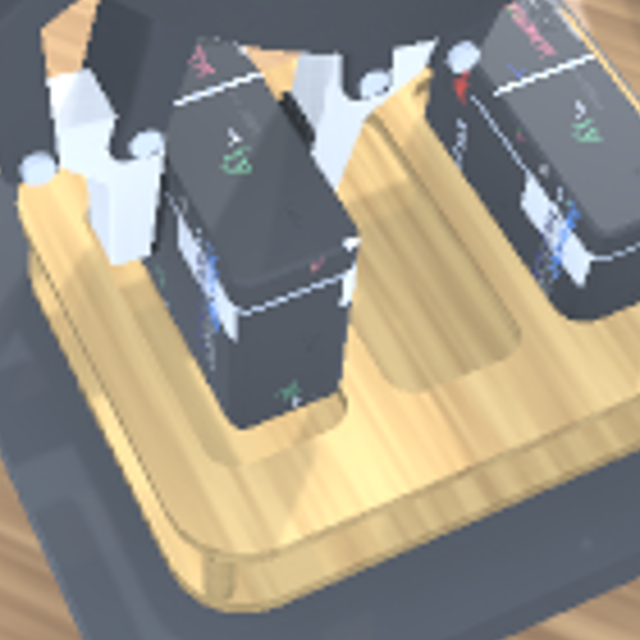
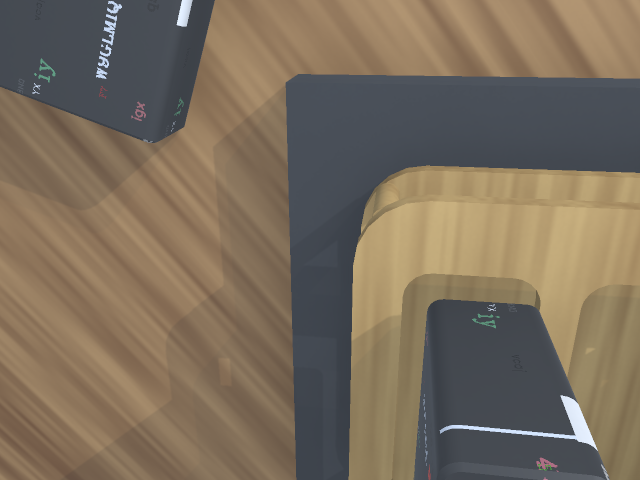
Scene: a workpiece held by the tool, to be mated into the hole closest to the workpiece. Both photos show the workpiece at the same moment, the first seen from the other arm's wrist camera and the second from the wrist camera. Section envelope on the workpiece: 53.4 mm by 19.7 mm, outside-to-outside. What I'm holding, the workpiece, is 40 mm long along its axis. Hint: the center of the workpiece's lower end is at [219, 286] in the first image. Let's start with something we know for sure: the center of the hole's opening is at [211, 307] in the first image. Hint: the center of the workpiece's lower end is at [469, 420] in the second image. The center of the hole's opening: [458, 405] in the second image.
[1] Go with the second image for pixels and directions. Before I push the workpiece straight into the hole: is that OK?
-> Yes. It's lined up and straight, so push it straight in.
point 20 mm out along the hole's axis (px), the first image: [210, 236]
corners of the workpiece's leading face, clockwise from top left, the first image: [107, 191], [204, 156], [340, 389], [236, 431]
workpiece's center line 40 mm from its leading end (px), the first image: [219, 127]
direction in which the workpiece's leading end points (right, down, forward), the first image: [0.00, 0.50, 0.86]
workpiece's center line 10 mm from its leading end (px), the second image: [475, 457]
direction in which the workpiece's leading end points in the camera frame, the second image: [0.14, -0.39, 0.91]
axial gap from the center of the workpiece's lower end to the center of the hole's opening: 4.7 mm
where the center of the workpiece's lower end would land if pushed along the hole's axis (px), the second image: [467, 404]
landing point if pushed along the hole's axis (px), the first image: [219, 302]
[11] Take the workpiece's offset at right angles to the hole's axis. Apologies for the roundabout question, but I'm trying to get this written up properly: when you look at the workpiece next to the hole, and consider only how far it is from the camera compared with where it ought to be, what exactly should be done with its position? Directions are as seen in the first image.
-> Move it closer to the camera
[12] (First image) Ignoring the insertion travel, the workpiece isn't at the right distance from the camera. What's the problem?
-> It's too far from the camera.
